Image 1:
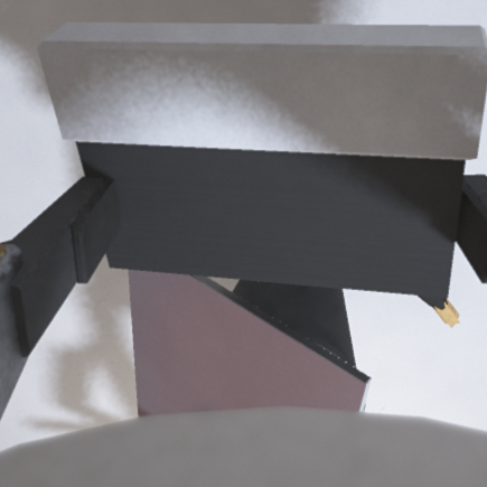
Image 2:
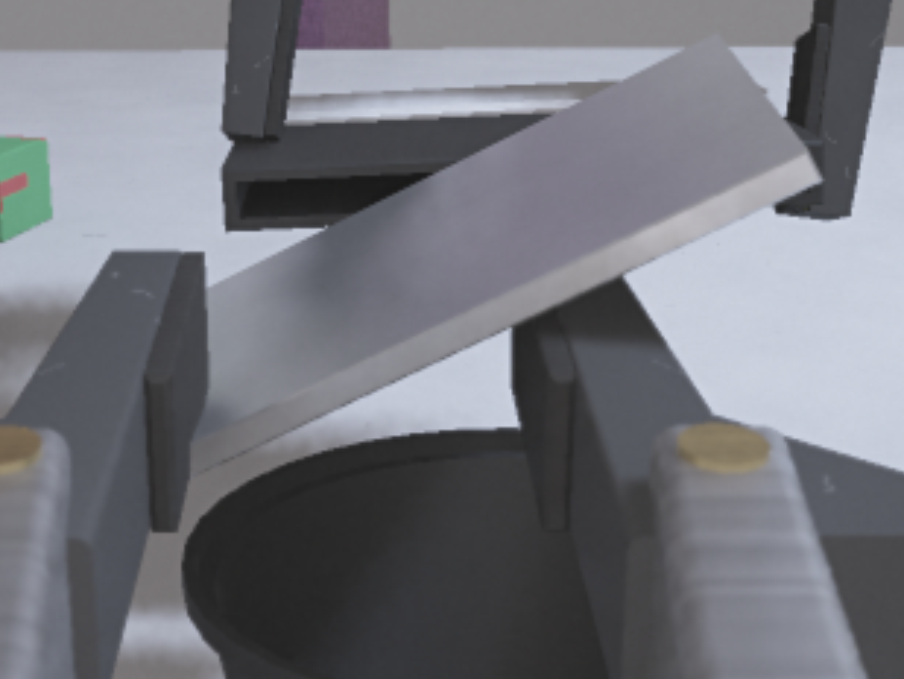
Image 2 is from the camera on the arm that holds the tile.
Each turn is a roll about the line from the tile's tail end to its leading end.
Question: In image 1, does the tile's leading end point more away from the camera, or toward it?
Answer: toward

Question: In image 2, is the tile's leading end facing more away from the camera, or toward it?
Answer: away

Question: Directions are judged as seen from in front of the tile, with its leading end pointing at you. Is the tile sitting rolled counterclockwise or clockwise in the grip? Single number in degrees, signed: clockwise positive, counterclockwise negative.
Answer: +28

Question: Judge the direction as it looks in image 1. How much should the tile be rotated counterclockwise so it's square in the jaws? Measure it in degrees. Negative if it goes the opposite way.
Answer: +28
